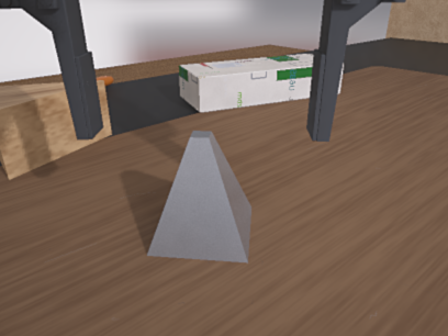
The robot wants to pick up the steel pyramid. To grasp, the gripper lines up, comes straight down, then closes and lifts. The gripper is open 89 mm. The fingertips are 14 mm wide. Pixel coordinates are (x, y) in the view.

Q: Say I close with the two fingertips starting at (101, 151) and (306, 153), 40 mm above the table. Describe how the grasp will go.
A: It's held firmly, and lifts cleanly.
